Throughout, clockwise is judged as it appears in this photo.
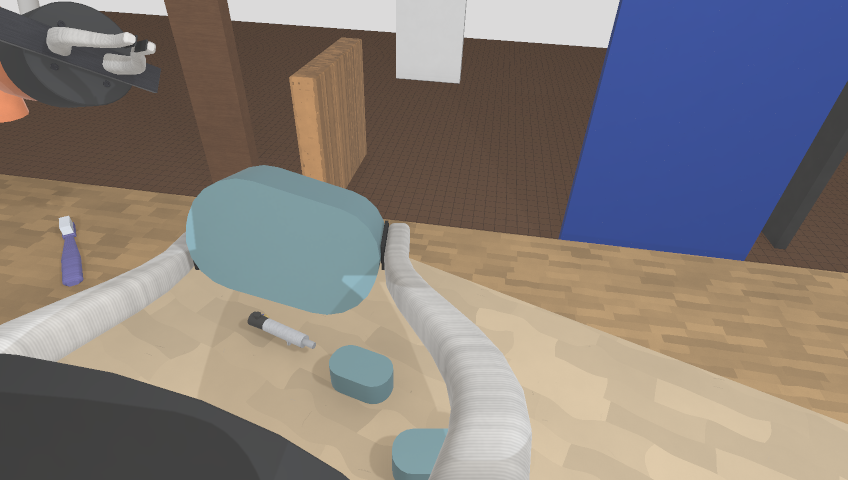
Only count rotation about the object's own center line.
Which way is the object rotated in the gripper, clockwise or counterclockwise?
clockwise
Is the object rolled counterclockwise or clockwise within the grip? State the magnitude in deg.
18° clockwise
